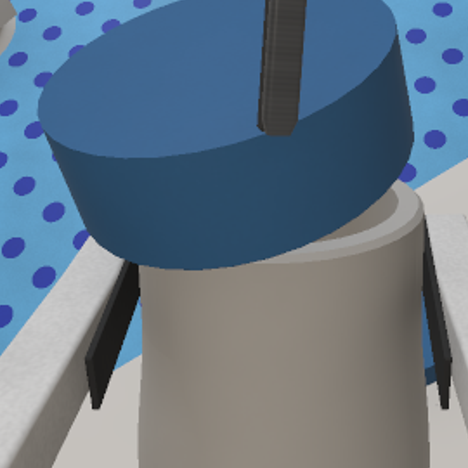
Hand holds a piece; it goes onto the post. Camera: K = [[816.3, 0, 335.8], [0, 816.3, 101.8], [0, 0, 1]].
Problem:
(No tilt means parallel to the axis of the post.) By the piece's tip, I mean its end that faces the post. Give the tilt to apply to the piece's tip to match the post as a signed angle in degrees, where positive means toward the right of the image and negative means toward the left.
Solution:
-12°
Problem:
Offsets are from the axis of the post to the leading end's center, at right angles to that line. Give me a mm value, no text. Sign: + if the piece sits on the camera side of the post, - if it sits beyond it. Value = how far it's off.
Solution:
5.5
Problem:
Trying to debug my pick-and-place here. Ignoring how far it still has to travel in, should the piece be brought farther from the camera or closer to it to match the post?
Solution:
Farther
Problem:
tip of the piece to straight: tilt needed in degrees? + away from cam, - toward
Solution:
-16°
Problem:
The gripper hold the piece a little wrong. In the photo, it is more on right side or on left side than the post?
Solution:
Left side
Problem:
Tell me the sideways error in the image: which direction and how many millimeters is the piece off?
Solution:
Left, 5.5 mm
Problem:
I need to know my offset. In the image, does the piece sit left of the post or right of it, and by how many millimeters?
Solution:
Left of it, 5.5 mm
